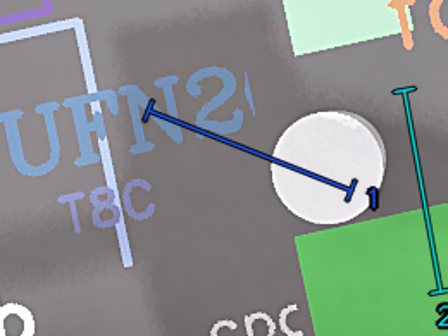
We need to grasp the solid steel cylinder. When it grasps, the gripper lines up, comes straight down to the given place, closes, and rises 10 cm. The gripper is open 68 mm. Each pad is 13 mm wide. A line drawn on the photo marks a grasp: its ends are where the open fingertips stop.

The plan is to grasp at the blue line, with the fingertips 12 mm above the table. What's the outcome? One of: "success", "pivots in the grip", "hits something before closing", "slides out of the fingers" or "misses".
hits something before closing
